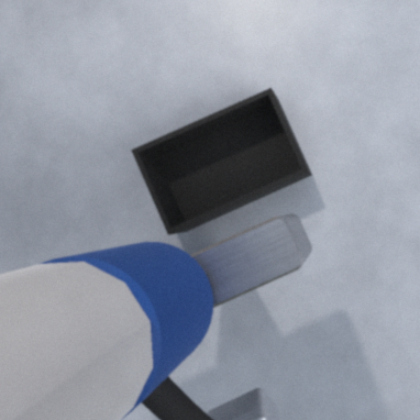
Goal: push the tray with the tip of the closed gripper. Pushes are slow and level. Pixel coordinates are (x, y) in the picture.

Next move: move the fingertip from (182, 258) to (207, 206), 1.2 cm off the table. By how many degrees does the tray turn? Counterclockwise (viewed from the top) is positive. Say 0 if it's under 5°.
-10
